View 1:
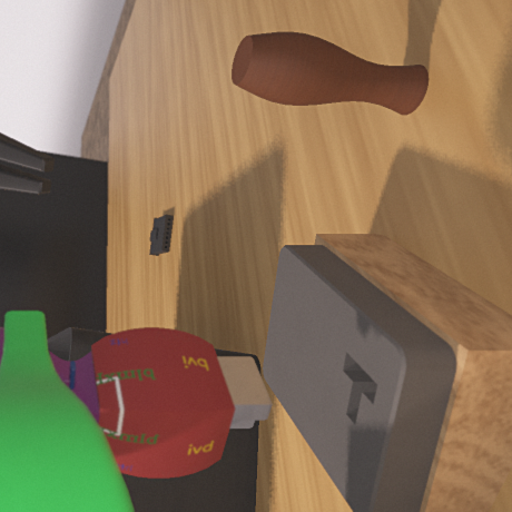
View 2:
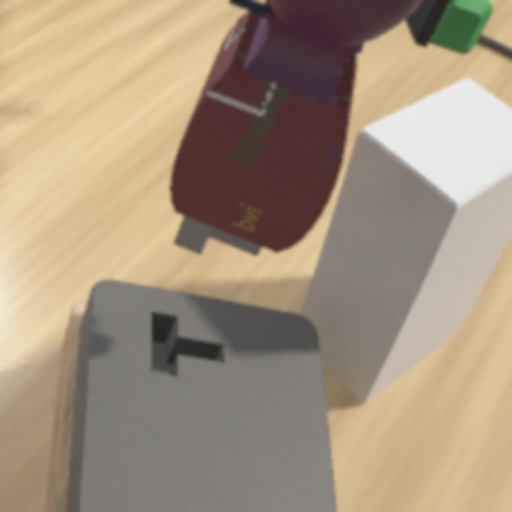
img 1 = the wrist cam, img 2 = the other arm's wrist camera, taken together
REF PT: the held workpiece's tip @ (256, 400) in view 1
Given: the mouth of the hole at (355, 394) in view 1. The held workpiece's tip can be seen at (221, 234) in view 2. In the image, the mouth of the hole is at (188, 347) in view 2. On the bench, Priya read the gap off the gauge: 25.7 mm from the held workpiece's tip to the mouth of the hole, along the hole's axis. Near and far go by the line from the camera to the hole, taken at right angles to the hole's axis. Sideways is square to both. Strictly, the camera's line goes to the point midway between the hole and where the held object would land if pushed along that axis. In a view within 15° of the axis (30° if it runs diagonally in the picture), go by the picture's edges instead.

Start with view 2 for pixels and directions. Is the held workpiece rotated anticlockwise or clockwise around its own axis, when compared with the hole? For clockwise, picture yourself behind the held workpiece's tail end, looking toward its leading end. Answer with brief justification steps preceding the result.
Across its leading end, its midline runs from (184, 219) to (257, 248)
Matched to the hole, that would run from (182, 226) to (258, 241)
So it's rolled about 15° clockwise
Answer: clockwise
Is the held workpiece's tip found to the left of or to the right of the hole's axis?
left
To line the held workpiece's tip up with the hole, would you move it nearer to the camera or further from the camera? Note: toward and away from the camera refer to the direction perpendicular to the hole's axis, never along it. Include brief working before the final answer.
View 2: leading end at (221, 234), hole at (188, 347)
View 1: leading end at (256, 400), hole at (355, 394)
Let g be the gap along the axis, d the offset away from view 2's camera, and s the offset to the right in view 2
s ≈ -3.1 mm
In view 2 it looks 19.9 mm out along the axis: 0.65 g + 0.76 d + 0.01 s = 19.9
In view 1 it looks 20.6 mm out along the axis: 0.89 g - 0.27 d + 0.37 s = 20.6
Solving: g = 25.7 mm, d = 4.2 mm
Answer: nearer
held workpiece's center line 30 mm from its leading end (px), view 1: (125, 400)
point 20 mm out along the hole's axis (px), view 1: (271, 394)
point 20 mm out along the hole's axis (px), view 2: (220, 278)
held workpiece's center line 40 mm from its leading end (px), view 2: (303, 43)
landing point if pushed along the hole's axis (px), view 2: (180, 325)
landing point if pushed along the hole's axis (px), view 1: (367, 400)
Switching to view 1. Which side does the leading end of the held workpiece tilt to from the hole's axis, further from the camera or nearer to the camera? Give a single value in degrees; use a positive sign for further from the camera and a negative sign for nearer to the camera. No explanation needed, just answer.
0
